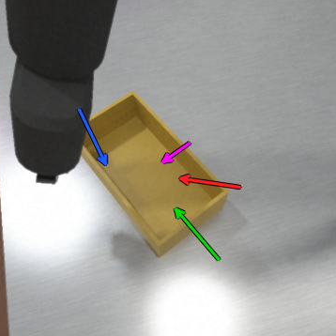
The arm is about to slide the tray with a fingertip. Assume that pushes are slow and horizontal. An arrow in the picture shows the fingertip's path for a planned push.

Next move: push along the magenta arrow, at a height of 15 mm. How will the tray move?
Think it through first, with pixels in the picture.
The push goes from (189, 143) to (163, 161).
In the picture, it goes mostly left.
The center of mass is at (146, 172).
The push's line passes through the center of mass.
Pushing left, through the center of mass, slides it with almost no turn.
Answer: It slides along with almost no turn.
